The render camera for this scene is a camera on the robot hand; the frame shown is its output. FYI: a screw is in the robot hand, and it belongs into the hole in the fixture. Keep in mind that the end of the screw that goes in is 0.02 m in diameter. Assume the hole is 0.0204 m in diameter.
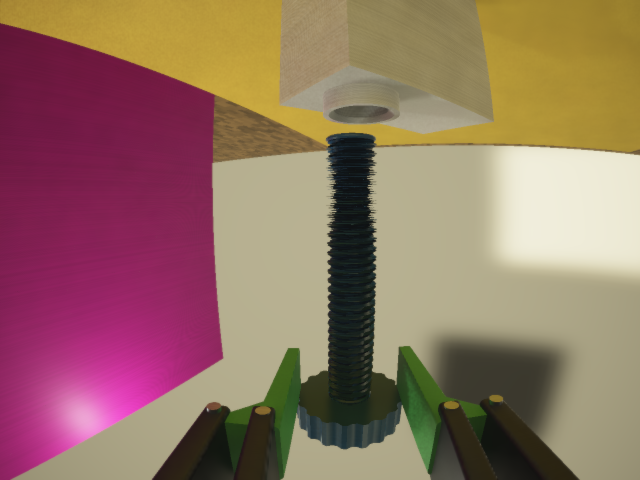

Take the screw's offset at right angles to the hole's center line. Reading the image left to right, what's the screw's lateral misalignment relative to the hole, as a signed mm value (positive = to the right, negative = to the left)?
-4.2 mm

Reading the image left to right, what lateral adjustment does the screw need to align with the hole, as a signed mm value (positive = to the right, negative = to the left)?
+4.2 mm

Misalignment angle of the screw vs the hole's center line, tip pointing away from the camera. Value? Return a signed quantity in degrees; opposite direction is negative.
-2

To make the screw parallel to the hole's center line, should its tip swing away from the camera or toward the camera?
Away

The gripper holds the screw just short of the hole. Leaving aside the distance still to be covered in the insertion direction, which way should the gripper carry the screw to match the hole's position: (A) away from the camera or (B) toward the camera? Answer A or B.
B

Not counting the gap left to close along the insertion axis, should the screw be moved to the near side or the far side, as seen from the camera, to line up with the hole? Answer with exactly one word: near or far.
near

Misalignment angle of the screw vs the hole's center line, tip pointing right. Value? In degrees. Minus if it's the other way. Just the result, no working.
0
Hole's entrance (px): (361, 115)
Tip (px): (351, 136)
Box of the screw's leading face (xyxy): [327, 132, 374, 140]
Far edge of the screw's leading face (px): (351, 140)
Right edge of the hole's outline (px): (388, 115)
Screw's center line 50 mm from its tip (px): (351, 265)
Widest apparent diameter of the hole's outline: 55 px
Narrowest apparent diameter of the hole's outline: 15 px
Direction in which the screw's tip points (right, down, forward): [-0.01, -0.99, -0.14]
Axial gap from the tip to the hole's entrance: 0.72 cm
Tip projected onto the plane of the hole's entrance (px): (350, 119)
